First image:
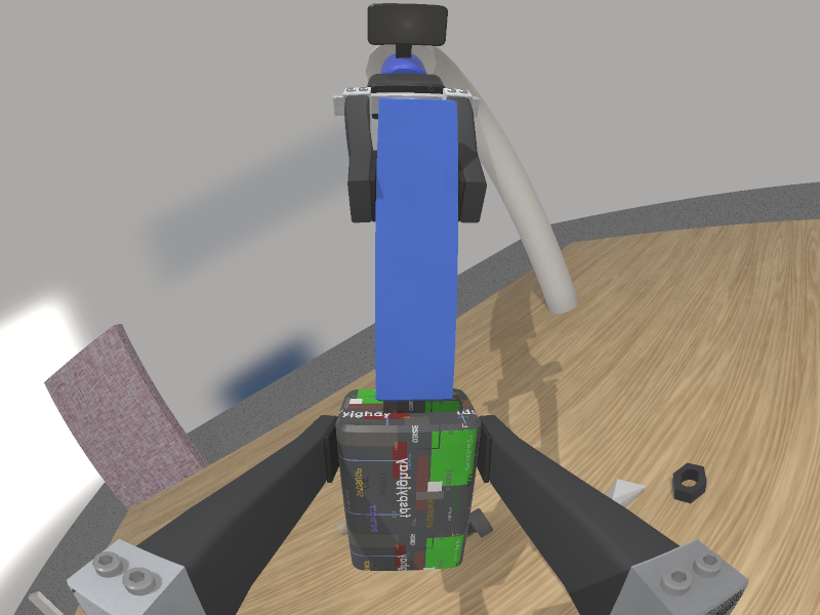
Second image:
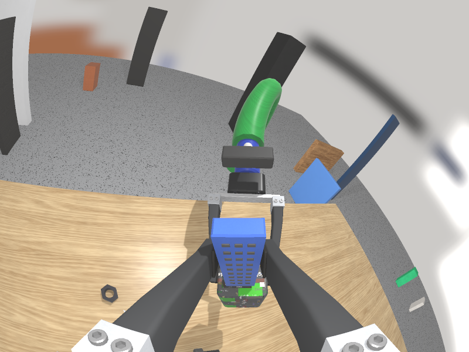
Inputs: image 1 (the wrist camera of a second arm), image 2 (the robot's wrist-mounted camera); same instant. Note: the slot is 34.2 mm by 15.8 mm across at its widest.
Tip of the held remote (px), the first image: (413, 396)
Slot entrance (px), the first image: (422, 404)
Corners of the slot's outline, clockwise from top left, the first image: (383, 397), (458, 396), (465, 411), (382, 413)
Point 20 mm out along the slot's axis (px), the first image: (423, 361)
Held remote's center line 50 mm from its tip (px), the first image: (415, 278)
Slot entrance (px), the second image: (236, 281)
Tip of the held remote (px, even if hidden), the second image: (240, 280)
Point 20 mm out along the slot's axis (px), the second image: (236, 276)
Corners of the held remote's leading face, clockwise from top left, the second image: (227, 276), (253, 276), (253, 285), (227, 285)
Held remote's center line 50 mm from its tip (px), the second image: (239, 267)
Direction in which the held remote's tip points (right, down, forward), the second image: [0.04, 0.71, 0.70]
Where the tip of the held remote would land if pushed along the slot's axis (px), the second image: (240, 281)
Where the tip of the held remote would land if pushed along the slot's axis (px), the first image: (413, 404)

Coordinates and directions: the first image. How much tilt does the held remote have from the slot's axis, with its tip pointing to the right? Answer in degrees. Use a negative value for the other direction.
-0.3

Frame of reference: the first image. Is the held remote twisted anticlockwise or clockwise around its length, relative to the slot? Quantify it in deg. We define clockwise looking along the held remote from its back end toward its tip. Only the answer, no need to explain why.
0.0°

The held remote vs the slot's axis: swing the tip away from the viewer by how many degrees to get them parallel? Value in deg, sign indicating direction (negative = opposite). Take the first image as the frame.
0.8
